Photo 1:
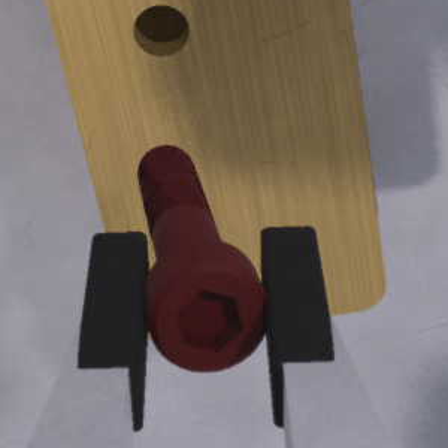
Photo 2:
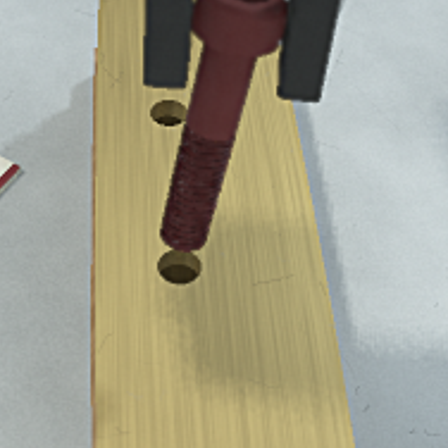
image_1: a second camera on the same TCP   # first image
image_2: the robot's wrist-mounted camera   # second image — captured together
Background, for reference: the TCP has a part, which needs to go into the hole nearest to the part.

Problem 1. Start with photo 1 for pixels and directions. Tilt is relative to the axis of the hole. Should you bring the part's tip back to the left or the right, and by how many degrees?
The right, 6°
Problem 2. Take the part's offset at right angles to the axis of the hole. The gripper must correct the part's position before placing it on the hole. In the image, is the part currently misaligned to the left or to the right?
To the right
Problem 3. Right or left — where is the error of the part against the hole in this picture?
Right
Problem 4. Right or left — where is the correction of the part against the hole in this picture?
Left
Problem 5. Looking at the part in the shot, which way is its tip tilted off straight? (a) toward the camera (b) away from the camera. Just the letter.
b
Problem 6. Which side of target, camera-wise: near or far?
Far.
